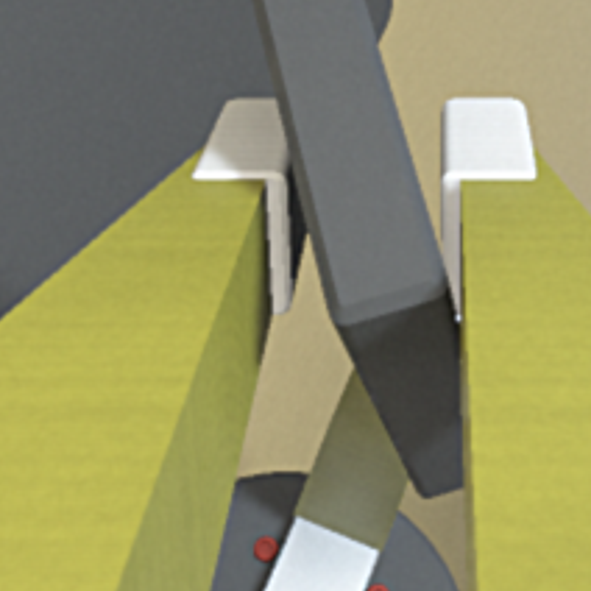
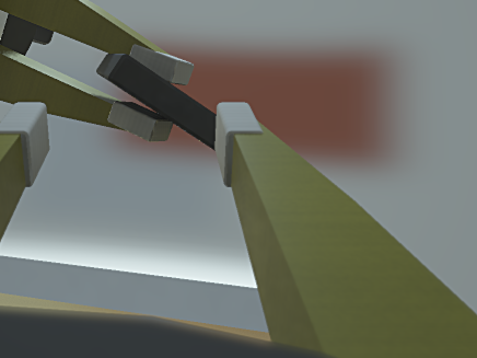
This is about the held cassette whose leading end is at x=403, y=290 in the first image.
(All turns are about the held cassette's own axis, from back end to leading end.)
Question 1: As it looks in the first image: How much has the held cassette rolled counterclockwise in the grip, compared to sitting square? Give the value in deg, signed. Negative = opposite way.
15
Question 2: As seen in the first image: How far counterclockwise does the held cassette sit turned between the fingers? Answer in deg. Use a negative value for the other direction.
15
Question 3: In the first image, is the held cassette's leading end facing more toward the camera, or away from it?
Away
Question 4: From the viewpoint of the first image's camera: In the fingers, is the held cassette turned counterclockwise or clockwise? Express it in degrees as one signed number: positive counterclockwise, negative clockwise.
15
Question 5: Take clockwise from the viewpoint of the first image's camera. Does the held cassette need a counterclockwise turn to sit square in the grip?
No
